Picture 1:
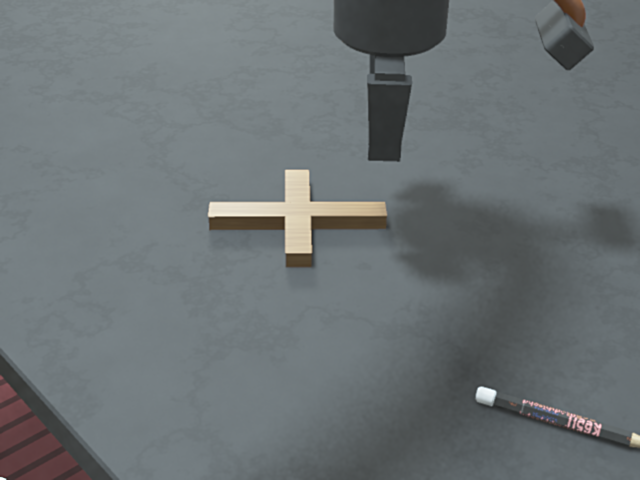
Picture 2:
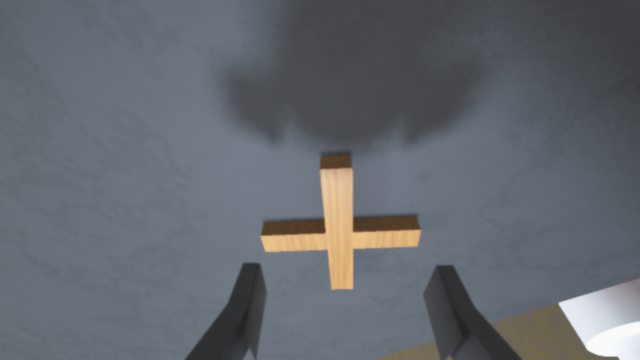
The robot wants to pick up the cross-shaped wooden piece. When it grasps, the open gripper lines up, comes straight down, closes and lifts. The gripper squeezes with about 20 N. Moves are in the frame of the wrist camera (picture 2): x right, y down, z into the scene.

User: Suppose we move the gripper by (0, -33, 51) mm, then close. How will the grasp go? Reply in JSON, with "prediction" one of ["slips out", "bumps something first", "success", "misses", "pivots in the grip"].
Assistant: {"prediction": "misses"}
